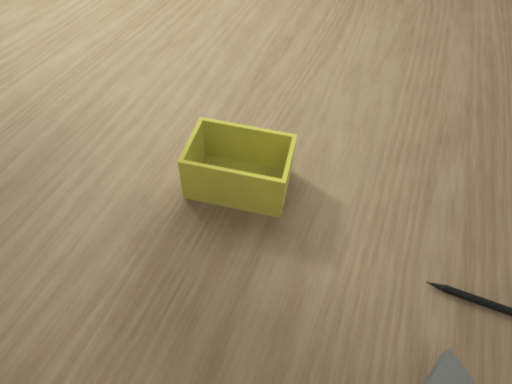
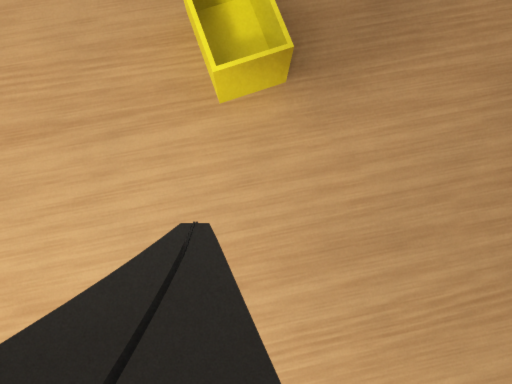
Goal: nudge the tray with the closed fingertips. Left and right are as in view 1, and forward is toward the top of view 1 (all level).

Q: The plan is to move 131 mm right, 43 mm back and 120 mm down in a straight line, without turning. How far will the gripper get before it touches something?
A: All the way
